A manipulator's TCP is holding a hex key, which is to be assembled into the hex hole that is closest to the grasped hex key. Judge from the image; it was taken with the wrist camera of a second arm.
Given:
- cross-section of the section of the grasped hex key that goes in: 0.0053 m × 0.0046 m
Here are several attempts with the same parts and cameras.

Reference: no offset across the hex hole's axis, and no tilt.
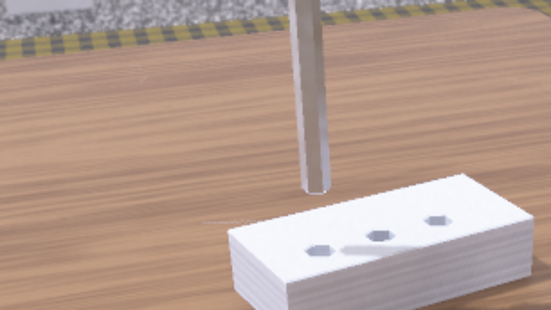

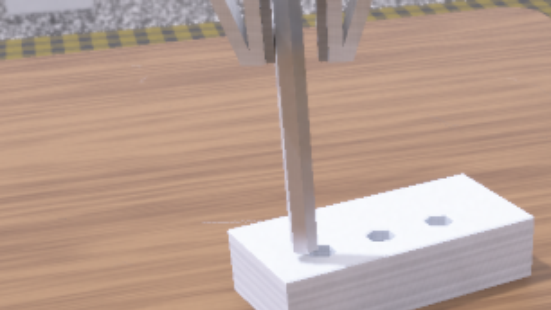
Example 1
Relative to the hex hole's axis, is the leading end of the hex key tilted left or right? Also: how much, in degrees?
0.2° right
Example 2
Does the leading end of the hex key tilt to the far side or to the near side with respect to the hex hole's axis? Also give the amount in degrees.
0.9° to the far side
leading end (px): (304, 249)

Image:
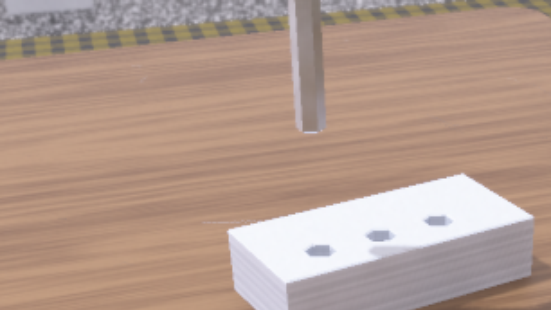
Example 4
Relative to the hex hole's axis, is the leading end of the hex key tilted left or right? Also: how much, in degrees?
0.6° left
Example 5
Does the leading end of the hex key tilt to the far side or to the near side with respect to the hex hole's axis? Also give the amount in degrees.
0.2° to the near side
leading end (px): (311, 129)

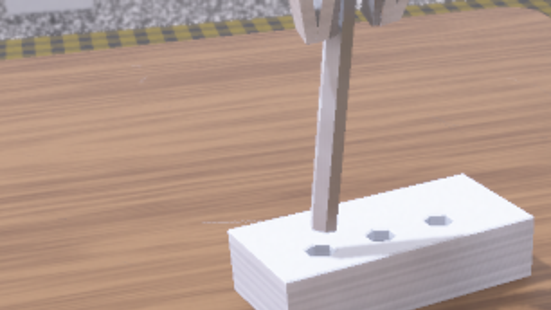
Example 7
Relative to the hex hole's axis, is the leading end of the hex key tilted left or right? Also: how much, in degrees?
8.2° left
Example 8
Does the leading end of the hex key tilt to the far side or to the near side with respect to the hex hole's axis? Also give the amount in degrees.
8.6° to the near side
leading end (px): (323, 229)
